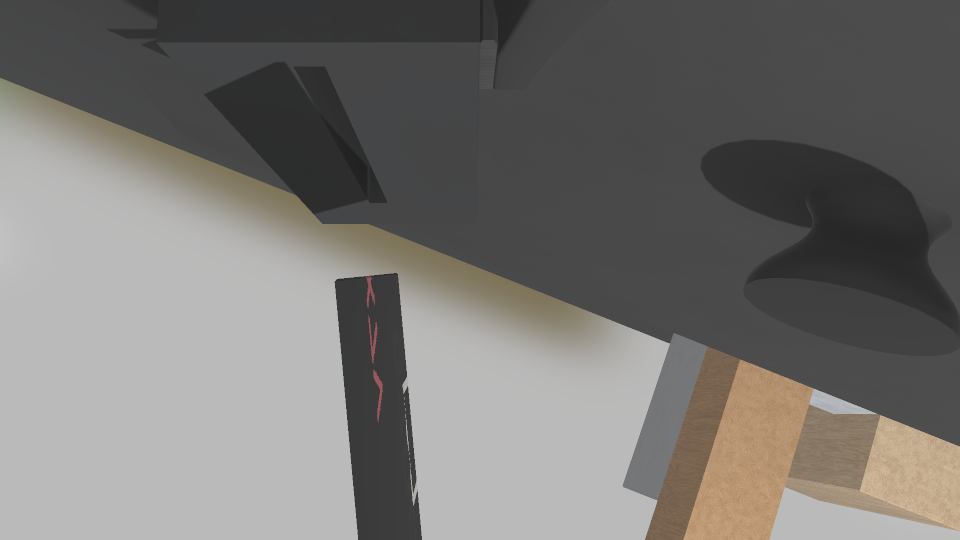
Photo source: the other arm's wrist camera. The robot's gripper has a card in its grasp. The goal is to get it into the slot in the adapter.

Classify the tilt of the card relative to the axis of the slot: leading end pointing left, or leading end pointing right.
Left

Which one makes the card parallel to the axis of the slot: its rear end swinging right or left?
Left

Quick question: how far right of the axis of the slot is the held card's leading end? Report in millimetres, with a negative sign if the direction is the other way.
3.0

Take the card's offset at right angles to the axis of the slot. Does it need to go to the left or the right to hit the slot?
left

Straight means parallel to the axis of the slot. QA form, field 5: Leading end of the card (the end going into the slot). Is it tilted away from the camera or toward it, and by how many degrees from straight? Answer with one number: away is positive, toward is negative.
-8°

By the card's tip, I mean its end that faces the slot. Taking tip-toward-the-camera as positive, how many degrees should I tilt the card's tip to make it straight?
-8 degrees

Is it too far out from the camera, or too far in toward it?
Too far in toward the camera, 3.5 mm.

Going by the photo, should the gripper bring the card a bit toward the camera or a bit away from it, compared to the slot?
A bit away from the camera, 3.5 mm.
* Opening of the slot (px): (353, 153)
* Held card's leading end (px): (374, 275)
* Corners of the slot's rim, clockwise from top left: (293, 66), (324, 66), (387, 202), (369, 202)
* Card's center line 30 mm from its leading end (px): (397, 519)
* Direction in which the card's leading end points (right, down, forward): [-0.09, -1.00, 0.00]
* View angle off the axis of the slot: 74 degrees
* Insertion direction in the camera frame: [0.00, -0.99, 0.15]
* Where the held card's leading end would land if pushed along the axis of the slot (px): (377, 146)
